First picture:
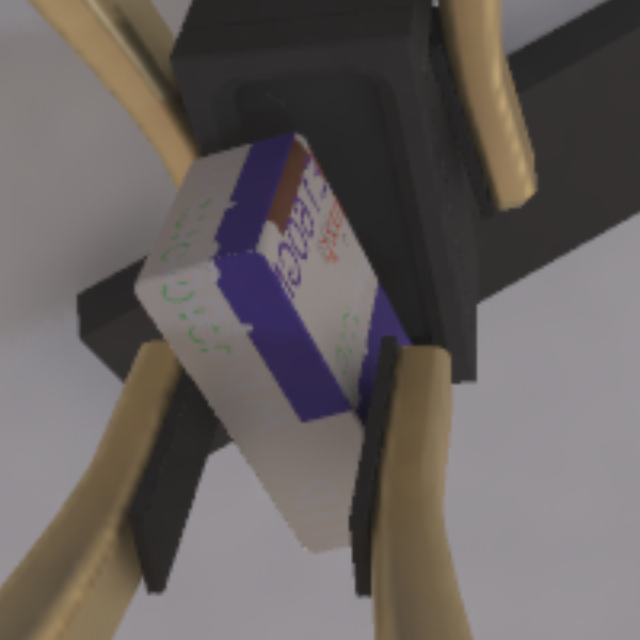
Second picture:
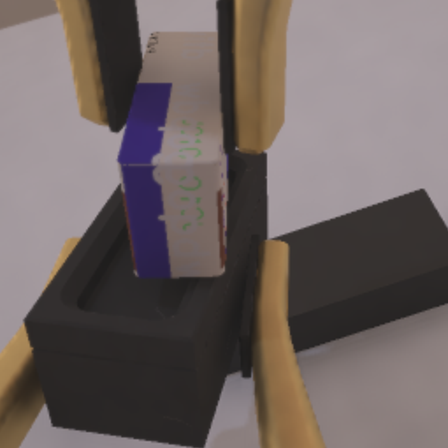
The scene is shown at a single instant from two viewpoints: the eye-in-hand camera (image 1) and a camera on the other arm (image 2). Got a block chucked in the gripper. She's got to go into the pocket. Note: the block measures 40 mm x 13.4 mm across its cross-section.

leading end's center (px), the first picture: [320, 286]
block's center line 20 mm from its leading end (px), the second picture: [180, 93]
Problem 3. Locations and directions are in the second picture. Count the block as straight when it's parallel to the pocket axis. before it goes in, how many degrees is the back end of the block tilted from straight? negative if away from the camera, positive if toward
+5°
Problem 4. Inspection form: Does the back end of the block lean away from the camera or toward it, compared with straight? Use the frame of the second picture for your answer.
The back end leans 5° toward the camera.
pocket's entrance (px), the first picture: [339, 240]
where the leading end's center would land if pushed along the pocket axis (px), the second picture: [189, 207]
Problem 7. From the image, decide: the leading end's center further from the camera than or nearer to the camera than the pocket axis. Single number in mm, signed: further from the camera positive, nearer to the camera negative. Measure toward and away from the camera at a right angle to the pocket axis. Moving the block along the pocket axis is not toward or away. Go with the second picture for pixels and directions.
3.0
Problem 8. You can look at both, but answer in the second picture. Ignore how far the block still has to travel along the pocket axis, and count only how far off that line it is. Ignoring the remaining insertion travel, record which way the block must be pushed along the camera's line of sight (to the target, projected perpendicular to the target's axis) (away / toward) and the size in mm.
Toward, 3.0 mm
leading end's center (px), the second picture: [188, 194]
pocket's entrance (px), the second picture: [166, 219]
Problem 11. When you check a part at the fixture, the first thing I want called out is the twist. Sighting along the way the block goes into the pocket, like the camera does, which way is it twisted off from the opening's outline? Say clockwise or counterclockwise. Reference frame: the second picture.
counterclockwise
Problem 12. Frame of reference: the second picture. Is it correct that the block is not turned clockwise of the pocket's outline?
Yes
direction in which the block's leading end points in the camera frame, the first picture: [0.00, -0.56, 0.83]
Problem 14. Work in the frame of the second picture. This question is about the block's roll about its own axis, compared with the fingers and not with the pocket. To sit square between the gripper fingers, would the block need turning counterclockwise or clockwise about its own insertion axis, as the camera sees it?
Clockwise
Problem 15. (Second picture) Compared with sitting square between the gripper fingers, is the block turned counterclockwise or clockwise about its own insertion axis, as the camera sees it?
Counterclockwise
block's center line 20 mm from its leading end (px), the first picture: [288, 409]
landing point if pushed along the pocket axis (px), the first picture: [323, 270]
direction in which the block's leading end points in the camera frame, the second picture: [-0.03, 0.81, 0.59]
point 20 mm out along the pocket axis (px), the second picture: [154, 114]
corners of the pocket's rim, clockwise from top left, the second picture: [163, 153], [238, 161], [171, 311], [68, 299]
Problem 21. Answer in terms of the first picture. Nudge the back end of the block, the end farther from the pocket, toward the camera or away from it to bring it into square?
Away from it
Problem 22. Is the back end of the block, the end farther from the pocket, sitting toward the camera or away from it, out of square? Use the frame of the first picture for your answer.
Toward the camera
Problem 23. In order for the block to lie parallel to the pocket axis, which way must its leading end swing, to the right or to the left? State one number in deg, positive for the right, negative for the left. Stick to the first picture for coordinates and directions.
-3
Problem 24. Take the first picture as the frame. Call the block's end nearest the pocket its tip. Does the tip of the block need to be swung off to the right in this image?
No.
